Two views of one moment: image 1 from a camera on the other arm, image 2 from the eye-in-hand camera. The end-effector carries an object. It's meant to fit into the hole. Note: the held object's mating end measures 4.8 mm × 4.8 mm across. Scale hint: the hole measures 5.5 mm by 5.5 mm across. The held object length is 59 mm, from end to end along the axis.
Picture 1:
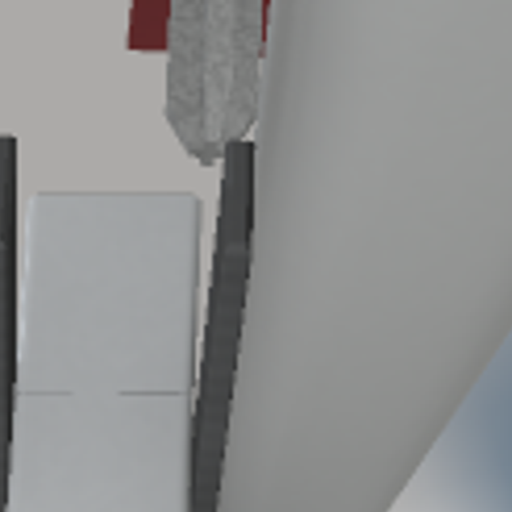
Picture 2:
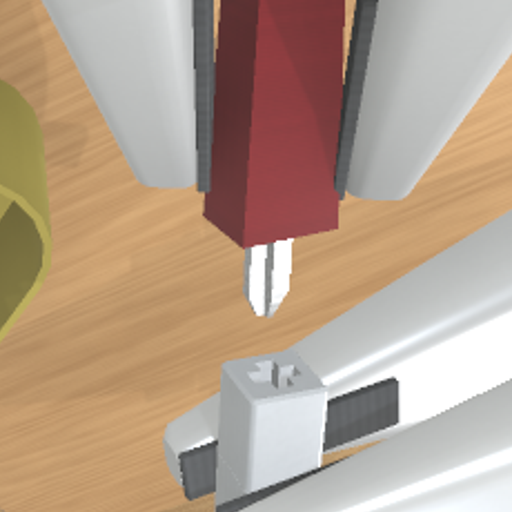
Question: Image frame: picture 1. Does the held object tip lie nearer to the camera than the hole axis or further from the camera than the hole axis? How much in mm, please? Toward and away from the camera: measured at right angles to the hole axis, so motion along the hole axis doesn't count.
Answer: Nearer, 0.7 mm

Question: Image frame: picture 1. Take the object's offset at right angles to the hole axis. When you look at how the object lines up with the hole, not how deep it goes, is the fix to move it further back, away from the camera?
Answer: Yes

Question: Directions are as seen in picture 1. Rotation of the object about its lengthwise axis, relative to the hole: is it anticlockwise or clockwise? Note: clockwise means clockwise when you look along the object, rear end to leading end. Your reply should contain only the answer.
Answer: Anticlockwise

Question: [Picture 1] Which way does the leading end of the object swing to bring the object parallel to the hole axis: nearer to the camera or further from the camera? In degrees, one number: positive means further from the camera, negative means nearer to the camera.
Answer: 1

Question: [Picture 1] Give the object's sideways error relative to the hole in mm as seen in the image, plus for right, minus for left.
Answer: +4.8 mm

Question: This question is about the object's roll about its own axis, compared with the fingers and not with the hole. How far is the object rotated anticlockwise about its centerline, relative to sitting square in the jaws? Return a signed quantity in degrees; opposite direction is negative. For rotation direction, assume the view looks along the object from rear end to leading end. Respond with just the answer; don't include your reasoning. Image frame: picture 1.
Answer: 31
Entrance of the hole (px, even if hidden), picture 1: (114,240)
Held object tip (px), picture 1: (209,154)
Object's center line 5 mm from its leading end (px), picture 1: (213,73)
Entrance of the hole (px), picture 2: (274,373)
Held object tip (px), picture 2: (264,313)
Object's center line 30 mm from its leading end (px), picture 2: (280,33)
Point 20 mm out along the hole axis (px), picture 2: (287,199)
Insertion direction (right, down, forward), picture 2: [-0.01, 0.85, 0.53]
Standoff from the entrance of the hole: 4.8 mm
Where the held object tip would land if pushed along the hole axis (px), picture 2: (262,351)
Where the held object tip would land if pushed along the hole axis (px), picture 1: (206,232)

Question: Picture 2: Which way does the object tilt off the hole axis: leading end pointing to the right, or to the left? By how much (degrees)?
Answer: Right, 1°
